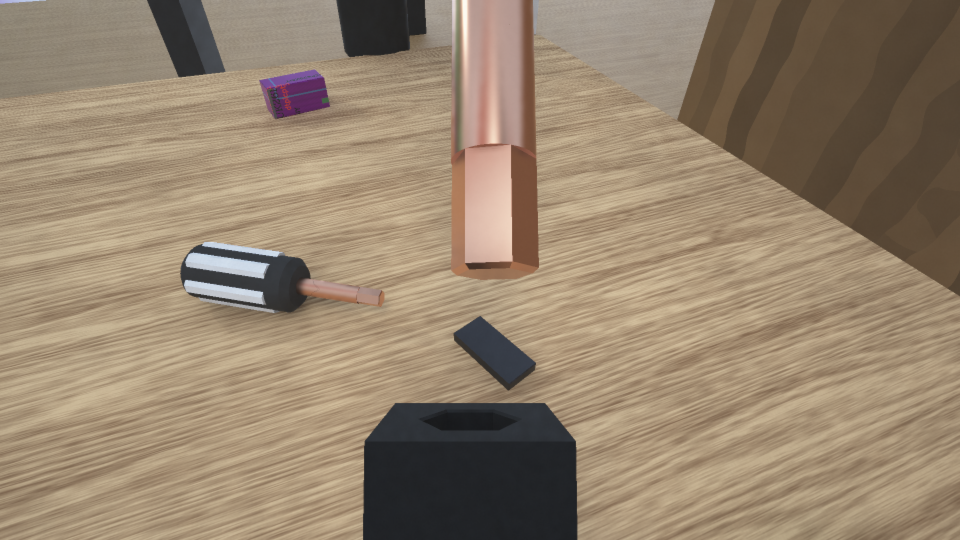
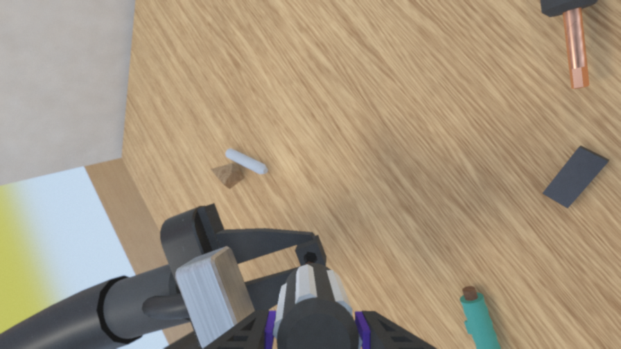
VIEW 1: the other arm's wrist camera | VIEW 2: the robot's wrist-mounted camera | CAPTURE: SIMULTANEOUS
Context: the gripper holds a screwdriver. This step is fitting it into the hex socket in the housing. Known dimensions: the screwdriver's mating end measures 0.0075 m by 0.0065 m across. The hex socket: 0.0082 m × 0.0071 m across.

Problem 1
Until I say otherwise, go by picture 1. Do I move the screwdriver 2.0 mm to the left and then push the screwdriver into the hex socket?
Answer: Not yet. Tilt the screwdriver's rear end 5 degrees nearer to the camera, pivoting on its tip. Roll it 11 degrees anticlockwise, as seen from its rear end. Then make that move, and push it straight in.
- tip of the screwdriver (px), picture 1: x=494, y=274
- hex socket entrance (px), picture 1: x=470, y=418
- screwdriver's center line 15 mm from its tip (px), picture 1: x=493, y=109
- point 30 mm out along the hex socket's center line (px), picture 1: x=470, y=71
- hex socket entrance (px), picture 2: x=310, y=258
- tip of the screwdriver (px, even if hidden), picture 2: x=309, y=268
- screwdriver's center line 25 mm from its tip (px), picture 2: x=311, y=281
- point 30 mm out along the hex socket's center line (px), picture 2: x=307, y=274
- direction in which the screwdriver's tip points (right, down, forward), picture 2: [-0.03, 0.01, 1.00]
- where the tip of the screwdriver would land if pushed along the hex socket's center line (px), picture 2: x=311, y=262
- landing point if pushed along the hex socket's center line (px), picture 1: x=494, y=419

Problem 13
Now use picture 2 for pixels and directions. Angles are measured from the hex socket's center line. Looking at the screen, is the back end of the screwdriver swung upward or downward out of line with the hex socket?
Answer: upward
